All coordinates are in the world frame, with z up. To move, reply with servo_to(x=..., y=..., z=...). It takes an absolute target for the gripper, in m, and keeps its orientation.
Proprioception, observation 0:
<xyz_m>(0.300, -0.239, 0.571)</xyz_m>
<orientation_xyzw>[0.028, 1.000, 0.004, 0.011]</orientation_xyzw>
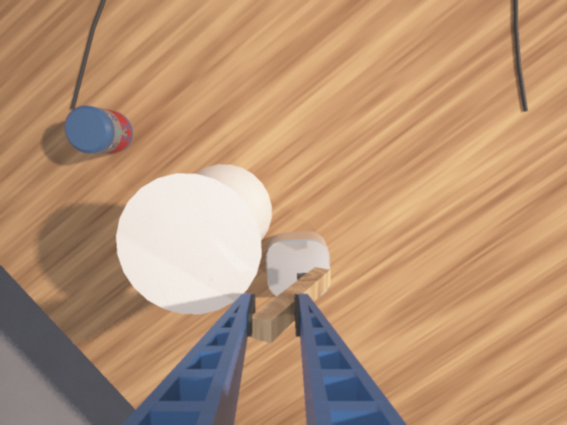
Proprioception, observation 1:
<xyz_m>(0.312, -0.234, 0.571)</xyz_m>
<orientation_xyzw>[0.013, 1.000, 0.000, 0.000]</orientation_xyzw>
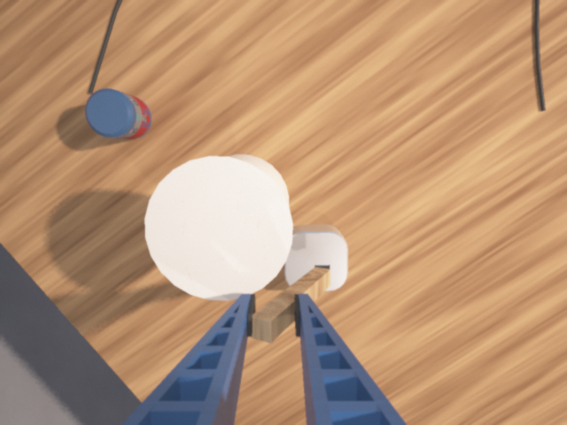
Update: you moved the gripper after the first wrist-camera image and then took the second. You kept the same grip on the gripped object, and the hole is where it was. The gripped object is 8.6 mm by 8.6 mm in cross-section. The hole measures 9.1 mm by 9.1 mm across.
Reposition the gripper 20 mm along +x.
servo_to(x=0.332, y=-0.234, z=0.571)

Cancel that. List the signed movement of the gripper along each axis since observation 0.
(0.012, 0.005, 0.000)
